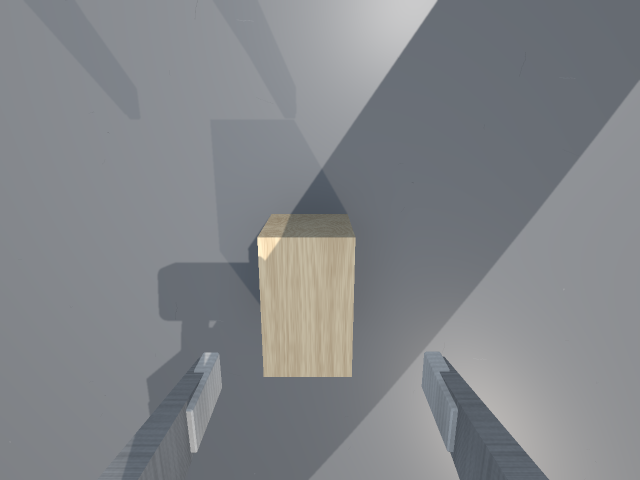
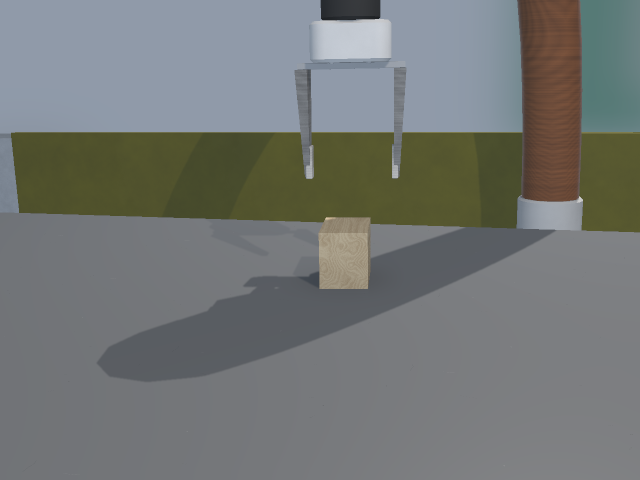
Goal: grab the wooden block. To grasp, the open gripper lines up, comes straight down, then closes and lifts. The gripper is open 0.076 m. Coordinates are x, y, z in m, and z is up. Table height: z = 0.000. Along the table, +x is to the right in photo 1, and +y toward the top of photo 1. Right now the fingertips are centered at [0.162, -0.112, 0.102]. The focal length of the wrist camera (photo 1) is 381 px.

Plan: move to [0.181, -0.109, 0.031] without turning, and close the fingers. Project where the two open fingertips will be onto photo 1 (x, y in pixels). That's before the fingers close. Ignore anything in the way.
[287, 290] and [424, 289]

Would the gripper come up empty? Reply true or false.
true

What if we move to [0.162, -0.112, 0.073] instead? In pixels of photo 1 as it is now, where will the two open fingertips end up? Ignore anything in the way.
[237, 332] and [406, 331]

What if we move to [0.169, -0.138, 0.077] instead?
[254, 388] and [420, 388]

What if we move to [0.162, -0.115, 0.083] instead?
[232, 351] and [410, 350]

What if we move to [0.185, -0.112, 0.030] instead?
[294, 293] and [430, 293]
